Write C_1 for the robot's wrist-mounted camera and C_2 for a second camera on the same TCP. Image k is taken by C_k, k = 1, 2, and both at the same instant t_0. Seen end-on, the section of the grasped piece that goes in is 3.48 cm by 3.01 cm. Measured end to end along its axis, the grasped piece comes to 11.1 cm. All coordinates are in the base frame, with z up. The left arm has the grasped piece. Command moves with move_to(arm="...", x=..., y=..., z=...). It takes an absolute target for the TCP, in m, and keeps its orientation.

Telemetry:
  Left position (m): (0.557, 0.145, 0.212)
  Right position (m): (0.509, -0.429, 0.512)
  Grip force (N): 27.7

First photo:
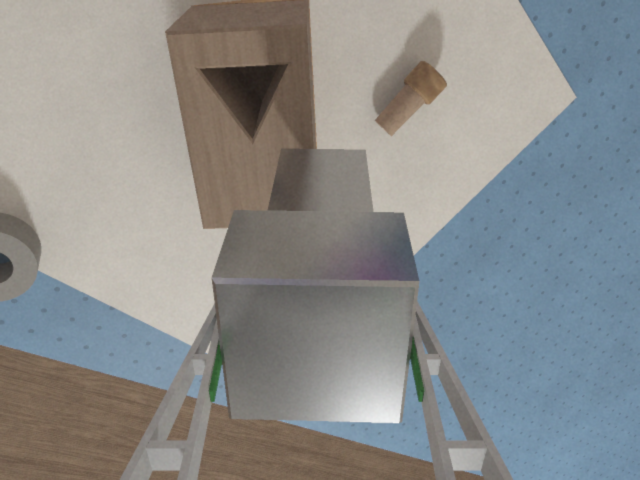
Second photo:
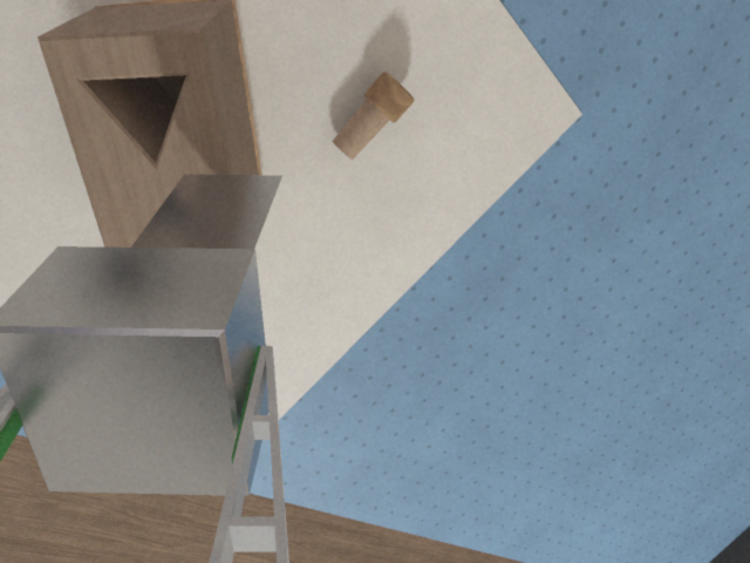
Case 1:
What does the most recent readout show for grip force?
27.7 N

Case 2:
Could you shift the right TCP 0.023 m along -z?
move_to(arm="right", x=0.509, y=-0.429, z=0.489)
